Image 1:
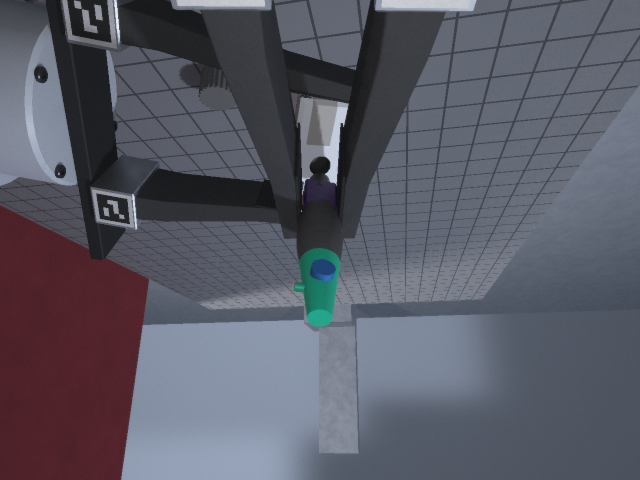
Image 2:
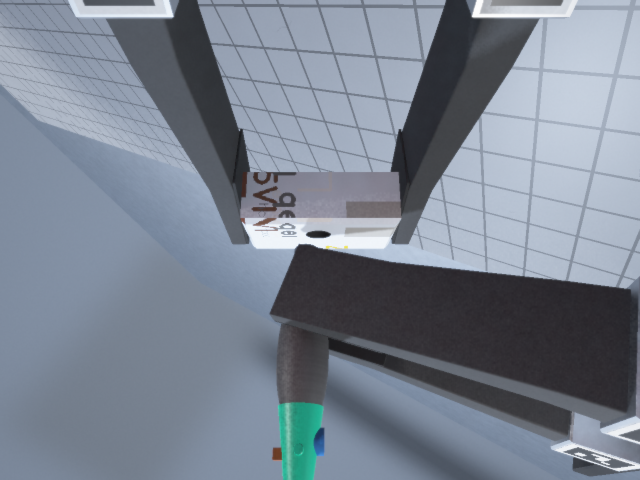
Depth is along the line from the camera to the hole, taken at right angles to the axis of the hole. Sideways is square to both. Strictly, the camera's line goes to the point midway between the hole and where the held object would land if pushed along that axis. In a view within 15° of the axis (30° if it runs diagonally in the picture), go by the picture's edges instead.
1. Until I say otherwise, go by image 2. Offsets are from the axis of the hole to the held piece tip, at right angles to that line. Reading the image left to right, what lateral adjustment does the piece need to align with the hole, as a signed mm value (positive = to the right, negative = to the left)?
+3.5 mm
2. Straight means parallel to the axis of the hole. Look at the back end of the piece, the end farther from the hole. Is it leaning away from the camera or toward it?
Toward it
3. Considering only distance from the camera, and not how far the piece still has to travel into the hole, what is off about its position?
It is too close to the camera
